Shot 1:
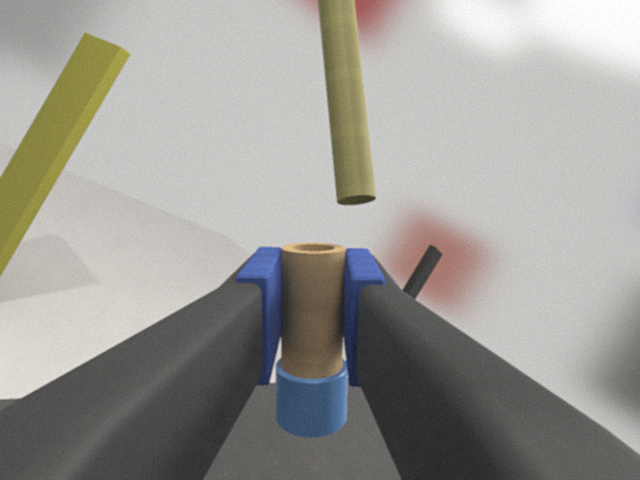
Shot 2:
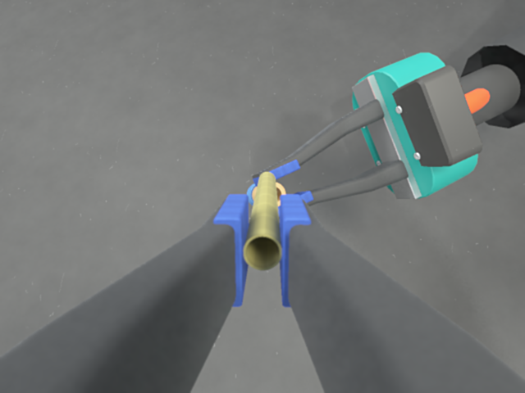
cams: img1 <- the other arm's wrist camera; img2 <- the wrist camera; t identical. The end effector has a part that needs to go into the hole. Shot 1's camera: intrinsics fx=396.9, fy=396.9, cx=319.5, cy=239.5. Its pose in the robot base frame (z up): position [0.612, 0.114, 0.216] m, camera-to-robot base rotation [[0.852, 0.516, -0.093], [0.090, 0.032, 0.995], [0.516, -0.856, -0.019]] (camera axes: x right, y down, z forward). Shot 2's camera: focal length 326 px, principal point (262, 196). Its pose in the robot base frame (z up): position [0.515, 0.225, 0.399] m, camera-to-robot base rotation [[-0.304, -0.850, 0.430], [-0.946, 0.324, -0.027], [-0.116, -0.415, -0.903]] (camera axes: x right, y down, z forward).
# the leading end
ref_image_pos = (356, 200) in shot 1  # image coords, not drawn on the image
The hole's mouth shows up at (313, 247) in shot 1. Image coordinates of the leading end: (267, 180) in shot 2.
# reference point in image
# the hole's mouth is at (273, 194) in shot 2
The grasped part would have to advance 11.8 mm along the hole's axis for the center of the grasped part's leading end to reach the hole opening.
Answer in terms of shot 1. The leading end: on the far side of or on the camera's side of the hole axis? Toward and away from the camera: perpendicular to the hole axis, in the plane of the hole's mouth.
Far side
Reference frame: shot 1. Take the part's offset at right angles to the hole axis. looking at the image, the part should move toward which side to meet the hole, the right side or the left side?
the left side
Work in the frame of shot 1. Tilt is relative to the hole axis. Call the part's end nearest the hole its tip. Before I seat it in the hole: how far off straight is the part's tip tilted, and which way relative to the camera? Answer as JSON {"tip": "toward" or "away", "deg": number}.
{"tip": "toward", "deg": 17.6}
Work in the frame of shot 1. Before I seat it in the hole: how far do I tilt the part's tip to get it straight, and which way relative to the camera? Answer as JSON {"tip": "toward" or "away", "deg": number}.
{"tip": "away", "deg": 17.6}
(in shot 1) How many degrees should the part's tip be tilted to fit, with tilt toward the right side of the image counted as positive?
-6.4°
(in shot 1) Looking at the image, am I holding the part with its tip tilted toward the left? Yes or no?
No
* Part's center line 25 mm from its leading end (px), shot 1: (346, 108)
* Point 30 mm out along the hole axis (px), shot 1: (315, 124)
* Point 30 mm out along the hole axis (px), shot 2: (287, 194)
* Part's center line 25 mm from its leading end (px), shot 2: (266, 188)
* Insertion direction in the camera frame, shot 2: [-0.22, 0.00, 0.98]
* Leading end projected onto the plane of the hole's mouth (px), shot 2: (262, 181)
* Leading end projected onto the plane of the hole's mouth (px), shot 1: (355, 246)
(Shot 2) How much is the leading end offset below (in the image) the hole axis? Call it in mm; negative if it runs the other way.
-9
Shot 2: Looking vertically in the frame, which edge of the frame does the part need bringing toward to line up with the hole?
The bottom edge
